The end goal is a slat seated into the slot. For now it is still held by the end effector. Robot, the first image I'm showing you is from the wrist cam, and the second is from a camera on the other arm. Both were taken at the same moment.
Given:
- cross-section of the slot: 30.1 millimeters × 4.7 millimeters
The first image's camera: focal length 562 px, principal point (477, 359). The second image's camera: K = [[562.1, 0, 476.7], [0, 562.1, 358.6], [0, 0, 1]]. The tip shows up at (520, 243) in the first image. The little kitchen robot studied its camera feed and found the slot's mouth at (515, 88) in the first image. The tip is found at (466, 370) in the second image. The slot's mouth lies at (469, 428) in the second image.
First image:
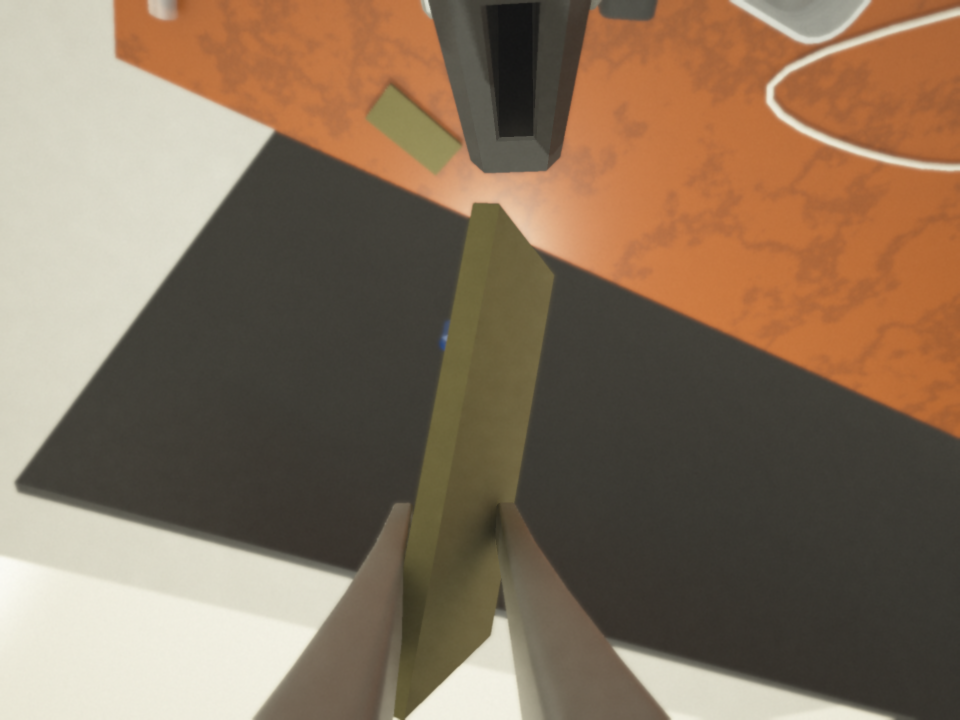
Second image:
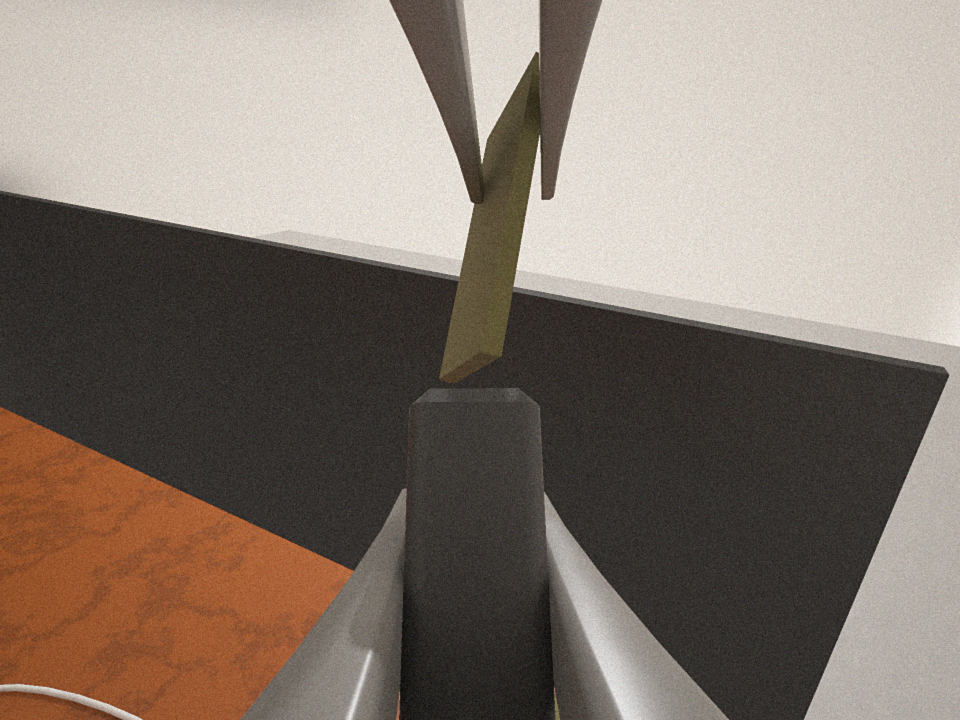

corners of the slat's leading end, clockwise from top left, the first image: (472, 201), (500, 202), (554, 273), (534, 272)
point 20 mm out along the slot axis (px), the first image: (516, 266)
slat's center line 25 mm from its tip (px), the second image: (489, 245)
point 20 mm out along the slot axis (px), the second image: (469, 305)
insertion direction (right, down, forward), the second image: [0.01, 0.94, -0.35]
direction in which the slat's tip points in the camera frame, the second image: [-0.18, 0.95, -0.24]
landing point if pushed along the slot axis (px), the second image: (466, 448)
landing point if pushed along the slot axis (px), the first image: (519, 140)

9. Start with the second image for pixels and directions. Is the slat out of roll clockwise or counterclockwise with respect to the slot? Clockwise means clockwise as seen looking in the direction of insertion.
counterclockwise

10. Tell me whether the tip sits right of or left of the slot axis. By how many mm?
left, 1 mm

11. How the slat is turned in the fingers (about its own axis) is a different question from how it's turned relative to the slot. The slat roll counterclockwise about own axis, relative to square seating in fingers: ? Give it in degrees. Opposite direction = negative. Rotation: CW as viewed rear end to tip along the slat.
24

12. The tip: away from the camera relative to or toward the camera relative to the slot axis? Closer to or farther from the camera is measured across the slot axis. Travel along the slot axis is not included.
away

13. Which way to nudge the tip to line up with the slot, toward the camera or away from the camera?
toward

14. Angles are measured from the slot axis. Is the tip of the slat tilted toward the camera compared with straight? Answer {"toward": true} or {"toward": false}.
{"toward": false}

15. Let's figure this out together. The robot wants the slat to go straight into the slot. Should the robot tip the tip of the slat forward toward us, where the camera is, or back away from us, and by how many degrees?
Forward toward us, 6 degrees.

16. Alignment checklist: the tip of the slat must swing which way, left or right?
right

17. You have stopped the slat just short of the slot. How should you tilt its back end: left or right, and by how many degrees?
Left, 11°

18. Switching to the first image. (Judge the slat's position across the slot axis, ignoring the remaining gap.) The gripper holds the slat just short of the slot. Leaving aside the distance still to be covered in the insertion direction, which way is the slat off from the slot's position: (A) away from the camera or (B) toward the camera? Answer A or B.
A

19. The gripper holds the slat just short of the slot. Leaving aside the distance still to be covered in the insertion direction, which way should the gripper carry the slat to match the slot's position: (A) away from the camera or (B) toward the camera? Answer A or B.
B
